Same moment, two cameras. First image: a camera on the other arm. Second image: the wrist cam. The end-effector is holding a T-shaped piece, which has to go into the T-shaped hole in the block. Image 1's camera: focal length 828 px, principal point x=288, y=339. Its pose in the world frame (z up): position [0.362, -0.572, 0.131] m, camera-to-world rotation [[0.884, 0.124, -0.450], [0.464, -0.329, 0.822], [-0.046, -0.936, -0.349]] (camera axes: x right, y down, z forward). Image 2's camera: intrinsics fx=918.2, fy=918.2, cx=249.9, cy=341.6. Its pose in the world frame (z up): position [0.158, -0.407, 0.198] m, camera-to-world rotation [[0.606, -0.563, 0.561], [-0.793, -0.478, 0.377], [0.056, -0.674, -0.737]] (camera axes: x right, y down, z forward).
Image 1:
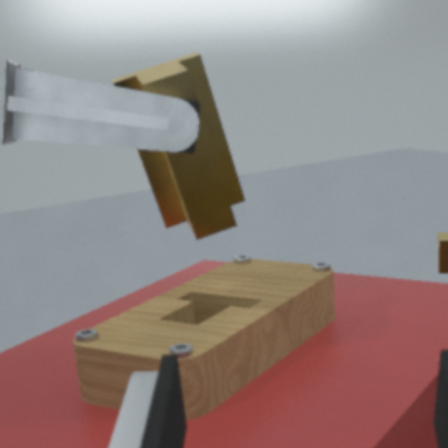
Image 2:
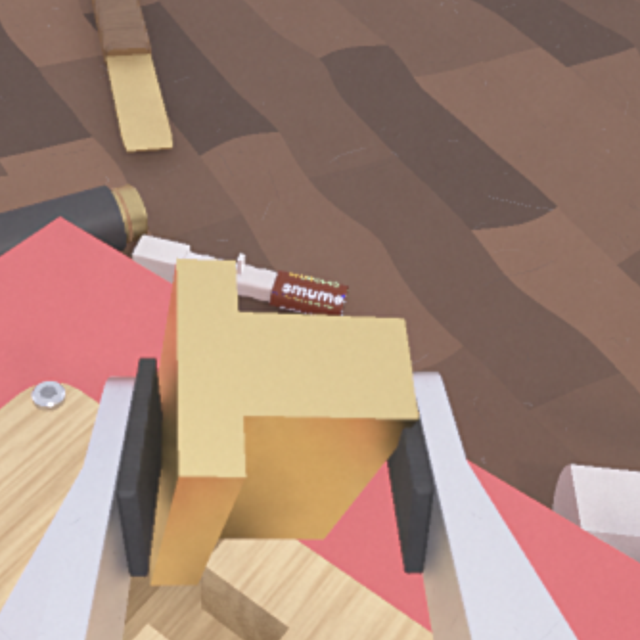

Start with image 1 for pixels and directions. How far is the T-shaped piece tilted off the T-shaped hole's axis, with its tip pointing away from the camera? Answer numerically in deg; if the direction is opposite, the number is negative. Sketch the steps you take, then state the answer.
If it were straight, the T-shaped piece would be seen about 78° from end-on
It's seen about 72° from end-on
Its tail end leans 78 - 72 = 6° toward the camera, so its tip points away from the camera
=> 6
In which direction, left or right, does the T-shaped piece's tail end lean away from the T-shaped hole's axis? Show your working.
Tip at x=209, y=220
30 mm back along its center line: x=177, y=125
If it were straight, that would be at x=201, y=119
The difference has a component of 24.0 px left
At about 3.47 px/mm, that's 24.0 / 3.47 = 6.9 mm
Its tail end leans asin(6.9 / 30) = 13° that way, so its tip points right
=> left
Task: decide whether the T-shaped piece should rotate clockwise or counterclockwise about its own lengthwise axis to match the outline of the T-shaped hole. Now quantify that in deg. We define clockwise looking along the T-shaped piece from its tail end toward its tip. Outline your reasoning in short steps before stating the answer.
Across its tip, its midline runs from x=168, y=234 to x=249, y=206
Matched to the T-shaped hole, that would run from x=175, y=223 to x=245, y=217
So it's rolled about 42° counterclockwise
=> 42° clockwise
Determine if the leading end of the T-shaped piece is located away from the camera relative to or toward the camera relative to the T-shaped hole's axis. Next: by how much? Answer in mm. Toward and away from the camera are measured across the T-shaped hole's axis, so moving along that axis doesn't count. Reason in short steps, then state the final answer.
Image 1: tip at x=209, y=220, T-shaped hole at x=203, y=308
Image 2: tip at x=236, y=498, T-shaped hole at x=198, y=610
Let g be the gap along the axis, d the offset away from image 1's camera, and s the offset to the right in image 1
s ≈ 4.3 mm
In image 1 it looks 26.5 mm out along the axis: 0.95 g + 0.31 d = 26.5
In image 2 it looks 5.3 mm across the axis (right is positive): -1.0 d + 0.06 s = 5.3
Solving: g = 29.5 mm, d = -5.0 mm
=> 5.0 mm toward
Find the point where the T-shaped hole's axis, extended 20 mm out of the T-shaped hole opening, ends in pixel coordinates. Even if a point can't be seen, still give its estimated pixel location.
x=197, y=247
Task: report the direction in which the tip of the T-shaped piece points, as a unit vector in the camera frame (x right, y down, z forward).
[0.26, 0.85, 0.47]
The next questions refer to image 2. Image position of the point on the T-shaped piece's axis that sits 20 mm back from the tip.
x=258, y=450
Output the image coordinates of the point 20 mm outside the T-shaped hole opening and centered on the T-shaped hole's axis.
x=200, y=552
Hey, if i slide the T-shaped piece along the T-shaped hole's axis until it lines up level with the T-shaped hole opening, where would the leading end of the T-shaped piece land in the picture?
x=229, y=590
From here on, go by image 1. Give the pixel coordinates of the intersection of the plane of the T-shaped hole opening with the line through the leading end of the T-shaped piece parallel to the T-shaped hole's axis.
x=216, y=312
